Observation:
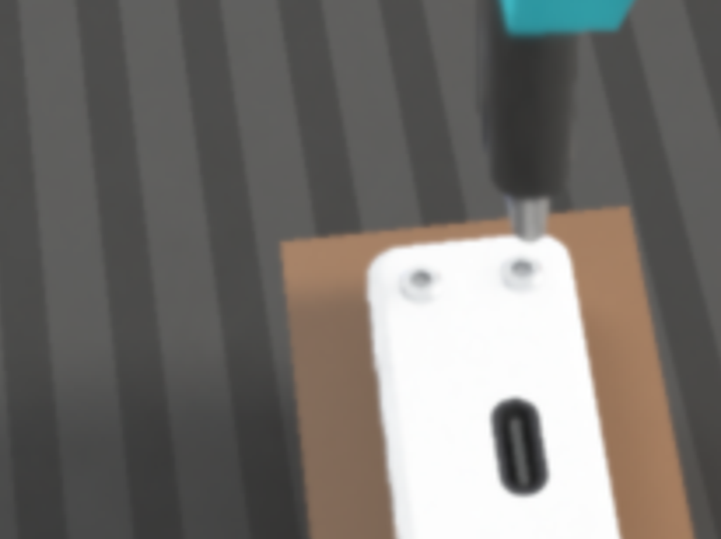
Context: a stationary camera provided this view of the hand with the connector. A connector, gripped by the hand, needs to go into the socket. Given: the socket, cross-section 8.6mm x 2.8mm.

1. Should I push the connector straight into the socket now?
Yes. It's lined up and straight, so push it straight in.
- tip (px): [523, 202]
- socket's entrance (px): [519, 446]
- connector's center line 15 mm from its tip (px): [526, 69]
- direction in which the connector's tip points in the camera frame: [0.01, 0.53, 0.85]
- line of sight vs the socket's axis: 32°
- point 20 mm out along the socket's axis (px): [521, 313]
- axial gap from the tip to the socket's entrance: 34 mm
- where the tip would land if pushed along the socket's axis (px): [519, 447]
